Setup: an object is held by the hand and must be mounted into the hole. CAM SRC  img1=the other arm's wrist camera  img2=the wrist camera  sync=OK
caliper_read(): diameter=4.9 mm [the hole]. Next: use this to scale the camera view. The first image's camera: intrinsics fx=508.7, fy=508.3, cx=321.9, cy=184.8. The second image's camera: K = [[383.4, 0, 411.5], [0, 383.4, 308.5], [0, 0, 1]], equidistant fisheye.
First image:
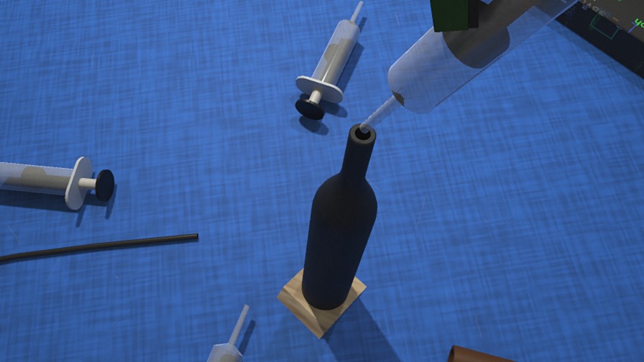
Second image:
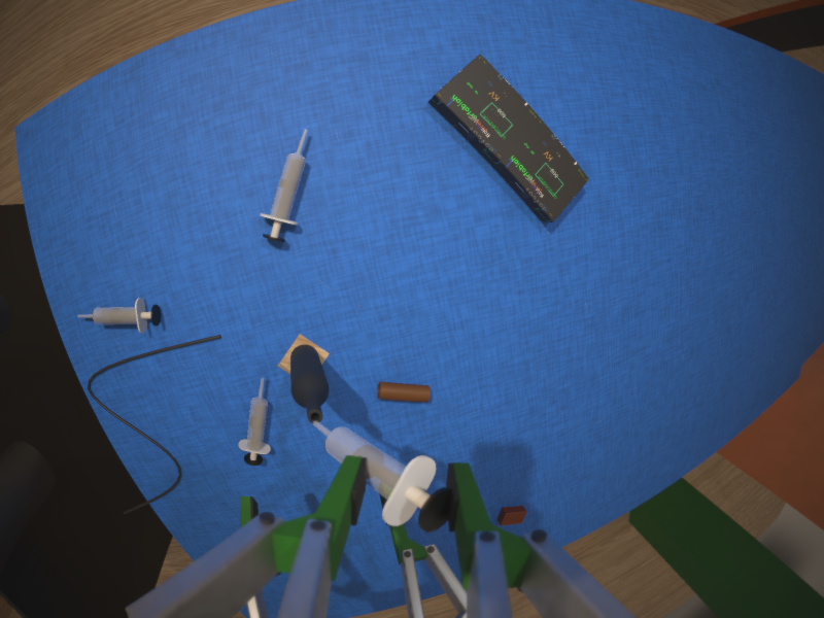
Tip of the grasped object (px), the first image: [363, 128]
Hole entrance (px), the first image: [362, 133]
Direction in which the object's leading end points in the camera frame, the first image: [-0.47, 0.37, 0.80]
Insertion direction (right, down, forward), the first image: [-0.08, 0.52, 0.85]
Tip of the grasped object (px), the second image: [315, 423]
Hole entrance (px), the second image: [315, 416]
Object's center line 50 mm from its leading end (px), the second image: [374, 466]
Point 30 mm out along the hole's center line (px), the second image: [320, 441]
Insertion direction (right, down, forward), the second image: [-0.31, -0.11, 0.95]
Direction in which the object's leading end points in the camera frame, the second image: [-0.67, -0.14, 0.73]
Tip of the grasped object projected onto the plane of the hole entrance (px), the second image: [314, 420]
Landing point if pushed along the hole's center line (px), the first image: [361, 138]
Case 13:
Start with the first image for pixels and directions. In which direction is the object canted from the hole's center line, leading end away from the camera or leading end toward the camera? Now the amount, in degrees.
Away, 0.6°
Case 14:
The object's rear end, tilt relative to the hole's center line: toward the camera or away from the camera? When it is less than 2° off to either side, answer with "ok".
ok
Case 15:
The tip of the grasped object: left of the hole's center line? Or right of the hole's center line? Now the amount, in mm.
Left, 0.1 mm
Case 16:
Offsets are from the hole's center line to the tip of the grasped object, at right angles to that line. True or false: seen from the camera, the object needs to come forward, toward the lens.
False
